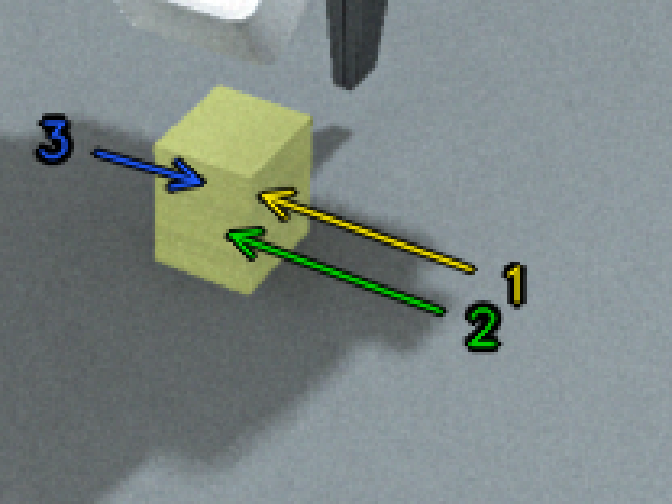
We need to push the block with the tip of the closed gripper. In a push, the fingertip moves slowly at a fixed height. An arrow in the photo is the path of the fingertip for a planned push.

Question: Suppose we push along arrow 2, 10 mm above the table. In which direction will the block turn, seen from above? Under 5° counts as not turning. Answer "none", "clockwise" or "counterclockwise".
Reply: clockwise
